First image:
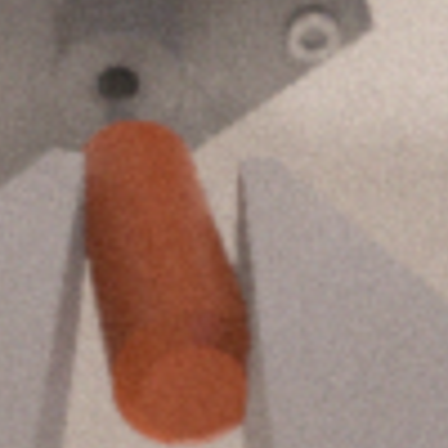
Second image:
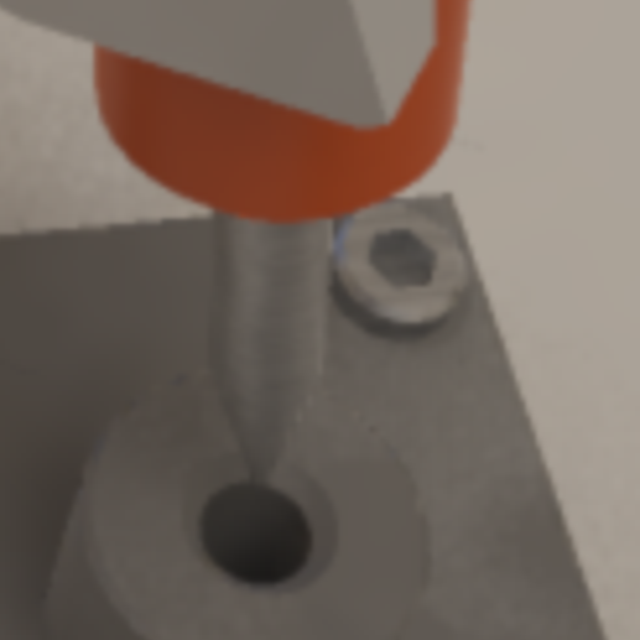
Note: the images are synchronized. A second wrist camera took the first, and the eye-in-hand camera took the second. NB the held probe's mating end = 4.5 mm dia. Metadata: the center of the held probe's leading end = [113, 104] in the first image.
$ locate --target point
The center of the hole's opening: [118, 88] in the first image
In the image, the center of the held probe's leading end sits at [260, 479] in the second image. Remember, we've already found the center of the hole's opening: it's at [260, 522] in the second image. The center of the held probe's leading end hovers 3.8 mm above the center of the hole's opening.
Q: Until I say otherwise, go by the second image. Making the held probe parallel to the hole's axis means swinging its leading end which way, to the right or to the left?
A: Left
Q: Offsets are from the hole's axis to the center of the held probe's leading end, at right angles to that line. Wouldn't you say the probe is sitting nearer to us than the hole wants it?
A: Yes
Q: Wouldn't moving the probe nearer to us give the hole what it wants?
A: No
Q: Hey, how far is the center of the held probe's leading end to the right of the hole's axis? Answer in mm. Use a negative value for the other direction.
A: -0.7
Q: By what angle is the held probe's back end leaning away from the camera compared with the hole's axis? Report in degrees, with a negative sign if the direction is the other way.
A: 6
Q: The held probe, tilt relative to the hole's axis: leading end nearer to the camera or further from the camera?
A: Nearer
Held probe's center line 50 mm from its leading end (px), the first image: [175, 326]
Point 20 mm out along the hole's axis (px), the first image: [123, 201]
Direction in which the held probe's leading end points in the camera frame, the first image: [-0.11, -0.44, 0.89]
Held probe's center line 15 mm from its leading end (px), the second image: [272, 197]
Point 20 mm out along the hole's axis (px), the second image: [388, 239]
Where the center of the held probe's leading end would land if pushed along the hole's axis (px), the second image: [240, 526]
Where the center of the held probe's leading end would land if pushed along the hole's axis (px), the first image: [112, 84]
